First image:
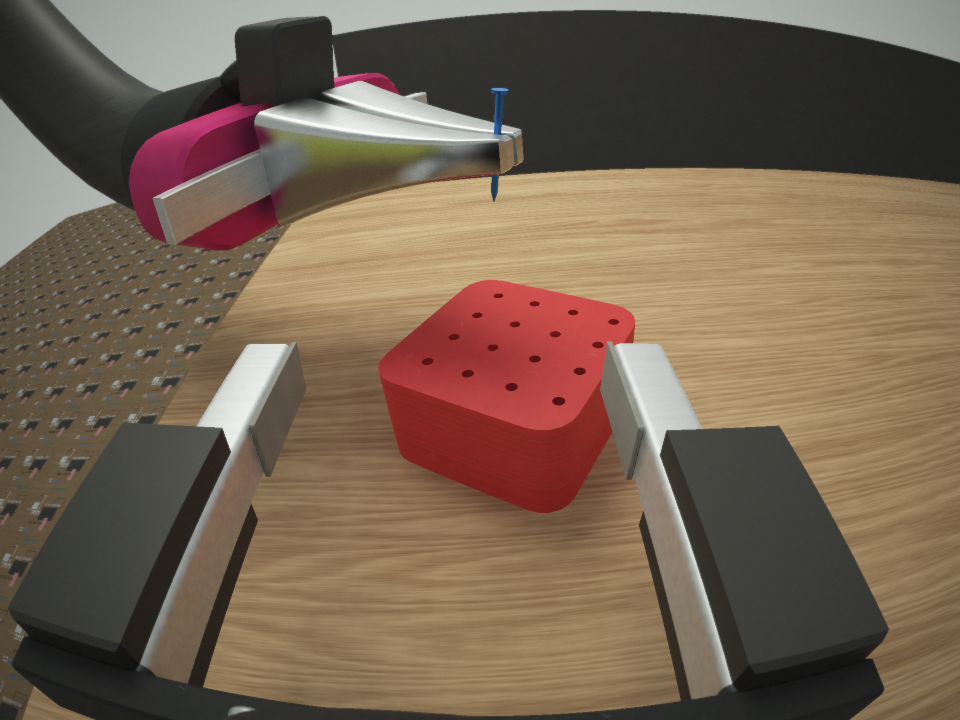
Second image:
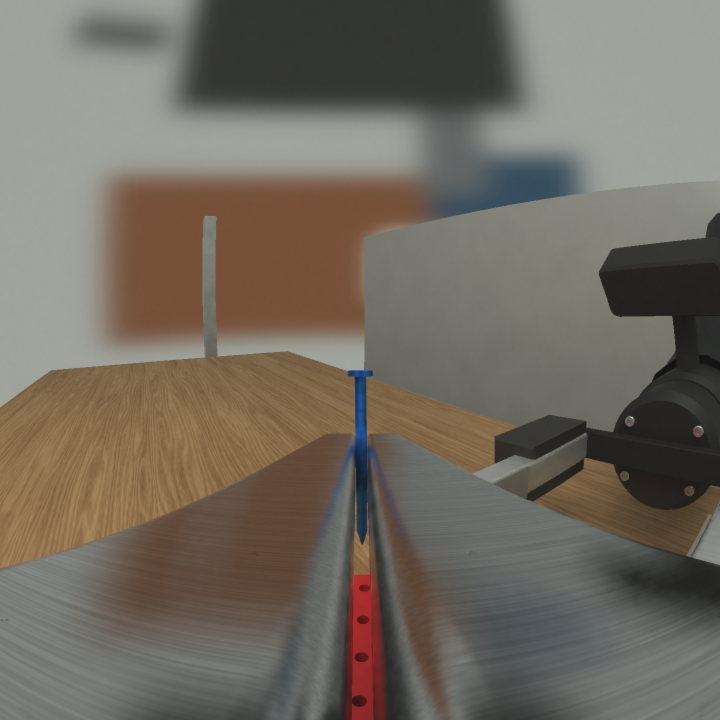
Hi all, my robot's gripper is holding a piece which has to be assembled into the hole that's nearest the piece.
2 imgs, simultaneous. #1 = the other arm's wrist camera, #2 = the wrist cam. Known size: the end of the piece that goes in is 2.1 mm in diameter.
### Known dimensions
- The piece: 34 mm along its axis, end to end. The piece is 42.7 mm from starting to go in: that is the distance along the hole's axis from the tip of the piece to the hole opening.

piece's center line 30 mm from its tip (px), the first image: [499, 104]
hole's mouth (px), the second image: [361, 657]
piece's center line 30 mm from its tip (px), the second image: [360, 394]
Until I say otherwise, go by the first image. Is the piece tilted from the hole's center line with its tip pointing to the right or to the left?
left
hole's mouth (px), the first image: [515, 324]
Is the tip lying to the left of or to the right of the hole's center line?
left
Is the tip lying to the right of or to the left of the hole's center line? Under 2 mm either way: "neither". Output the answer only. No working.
left
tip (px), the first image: [493, 201]
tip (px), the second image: [362, 544]
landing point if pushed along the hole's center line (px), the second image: [361, 669]
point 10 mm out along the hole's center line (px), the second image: [361, 634]
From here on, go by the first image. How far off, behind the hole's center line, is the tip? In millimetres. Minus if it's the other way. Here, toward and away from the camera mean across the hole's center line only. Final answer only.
+2.0
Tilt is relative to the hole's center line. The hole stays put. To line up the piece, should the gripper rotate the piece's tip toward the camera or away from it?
Rotate the tip 3° toward the camera.
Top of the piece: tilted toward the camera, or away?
Toward
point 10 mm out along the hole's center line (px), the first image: [513, 298]
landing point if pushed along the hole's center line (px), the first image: [503, 321]
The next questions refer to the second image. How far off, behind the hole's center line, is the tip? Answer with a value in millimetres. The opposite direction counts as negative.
-4.2
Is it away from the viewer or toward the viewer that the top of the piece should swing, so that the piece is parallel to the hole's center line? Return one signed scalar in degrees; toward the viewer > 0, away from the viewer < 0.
+8
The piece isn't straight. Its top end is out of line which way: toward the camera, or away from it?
away
